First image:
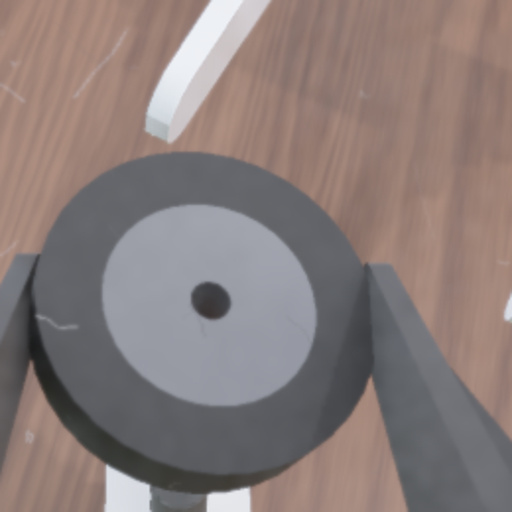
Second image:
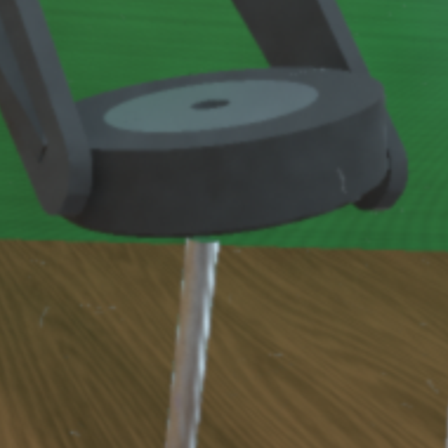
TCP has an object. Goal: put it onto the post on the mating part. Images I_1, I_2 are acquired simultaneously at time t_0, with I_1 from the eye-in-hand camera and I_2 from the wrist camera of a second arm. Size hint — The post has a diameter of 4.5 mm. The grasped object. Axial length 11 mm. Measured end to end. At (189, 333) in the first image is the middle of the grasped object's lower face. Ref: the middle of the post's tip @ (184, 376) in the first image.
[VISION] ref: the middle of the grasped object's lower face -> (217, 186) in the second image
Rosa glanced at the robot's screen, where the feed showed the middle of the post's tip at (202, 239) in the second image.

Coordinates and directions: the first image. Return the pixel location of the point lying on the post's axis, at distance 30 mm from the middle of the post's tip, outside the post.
(189, 280)
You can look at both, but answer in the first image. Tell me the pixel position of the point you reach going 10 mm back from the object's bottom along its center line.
(208, 303)
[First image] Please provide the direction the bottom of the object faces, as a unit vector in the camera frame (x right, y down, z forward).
[-0.18, 0.42, 0.89]
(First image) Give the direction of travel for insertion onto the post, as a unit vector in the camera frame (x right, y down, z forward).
[0.04, 0.44, 0.90]
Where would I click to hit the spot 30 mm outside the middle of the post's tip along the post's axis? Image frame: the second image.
(226, 14)
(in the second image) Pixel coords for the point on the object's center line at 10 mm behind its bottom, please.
(210, 112)
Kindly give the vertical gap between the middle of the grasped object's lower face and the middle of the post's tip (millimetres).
8.0
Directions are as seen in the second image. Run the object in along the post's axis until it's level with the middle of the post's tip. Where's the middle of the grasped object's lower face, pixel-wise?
(211, 244)
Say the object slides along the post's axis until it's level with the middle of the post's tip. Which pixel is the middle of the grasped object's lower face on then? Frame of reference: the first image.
(188, 356)
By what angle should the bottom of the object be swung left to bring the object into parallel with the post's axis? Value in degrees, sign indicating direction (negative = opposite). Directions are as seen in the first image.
-13
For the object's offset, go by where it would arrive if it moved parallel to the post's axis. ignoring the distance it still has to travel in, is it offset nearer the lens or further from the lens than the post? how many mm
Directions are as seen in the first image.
further from the lens, 3.2 mm
